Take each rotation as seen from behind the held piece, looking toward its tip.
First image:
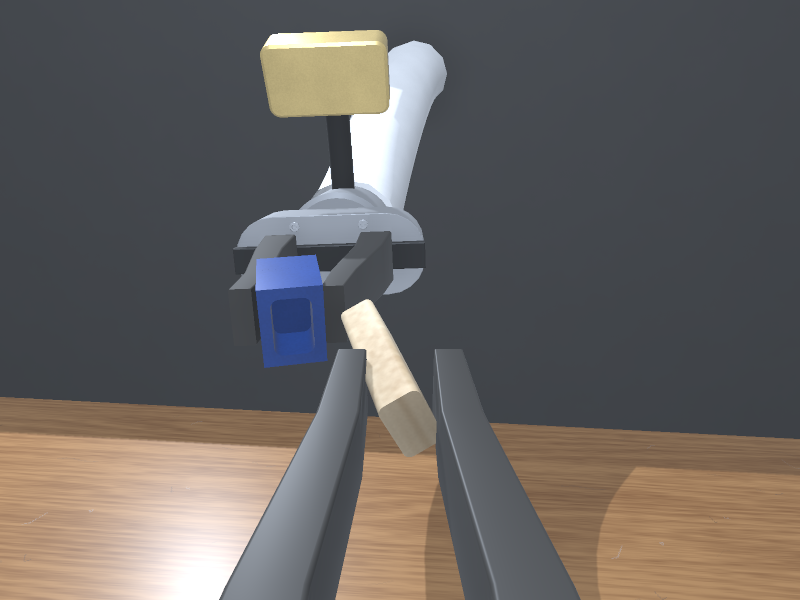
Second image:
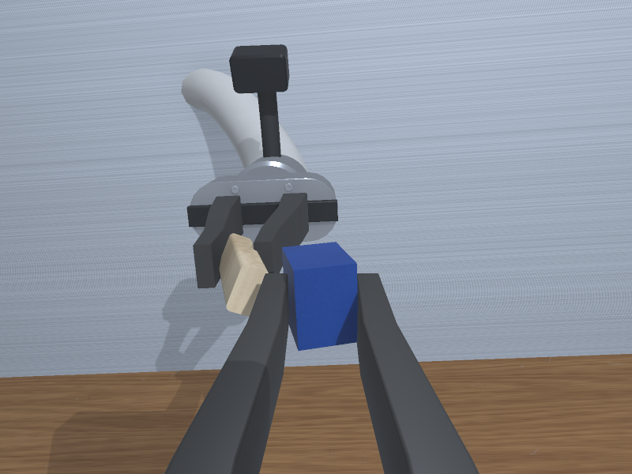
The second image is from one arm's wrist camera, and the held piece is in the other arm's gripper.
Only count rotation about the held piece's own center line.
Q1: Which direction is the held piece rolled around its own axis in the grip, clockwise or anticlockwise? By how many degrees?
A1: Anticlockwise, 26°
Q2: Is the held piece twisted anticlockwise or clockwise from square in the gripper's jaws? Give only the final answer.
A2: Anticlockwise
